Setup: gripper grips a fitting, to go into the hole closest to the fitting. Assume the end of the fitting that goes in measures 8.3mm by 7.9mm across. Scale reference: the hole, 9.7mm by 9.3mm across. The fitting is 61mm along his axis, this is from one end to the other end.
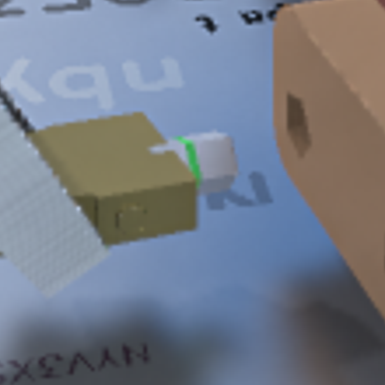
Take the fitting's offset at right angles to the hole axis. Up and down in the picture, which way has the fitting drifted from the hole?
Down
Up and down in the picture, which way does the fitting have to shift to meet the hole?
Up
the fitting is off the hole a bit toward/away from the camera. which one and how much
away, 3 mm
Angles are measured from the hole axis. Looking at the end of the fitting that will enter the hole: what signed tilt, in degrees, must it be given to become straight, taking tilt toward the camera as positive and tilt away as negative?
5°
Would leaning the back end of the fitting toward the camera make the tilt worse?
Yes
